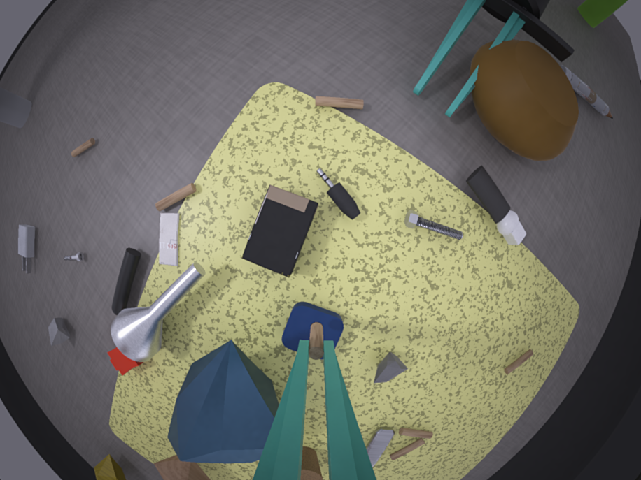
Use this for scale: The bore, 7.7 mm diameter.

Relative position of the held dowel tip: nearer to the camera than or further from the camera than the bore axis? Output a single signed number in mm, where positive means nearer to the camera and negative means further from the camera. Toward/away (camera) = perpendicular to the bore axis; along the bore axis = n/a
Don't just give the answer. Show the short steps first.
Tip at x=316, y=327, bore at x=316, y=328
Gap along the axis ≈ 11.9 mm
Pushed straight in, it lands at x=316, y=320
Its miss has a component of 7.3 px nearer to the camera
Scale that way ≈ 1.57 px/mm
Offset = 7.3 / 1.57 = 4.6 mm
=> 4.6
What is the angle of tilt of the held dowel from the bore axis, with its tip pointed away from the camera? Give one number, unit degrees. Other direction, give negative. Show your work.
If it were straight, the held dowel would be seen about 21° from end-on
It's seen about 21° from end-on
Its rear end leans 21 - 21 = 0°
=> 0
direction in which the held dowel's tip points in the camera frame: [-0.01, 0.00, 1.00]
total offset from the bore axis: 4.7 mm
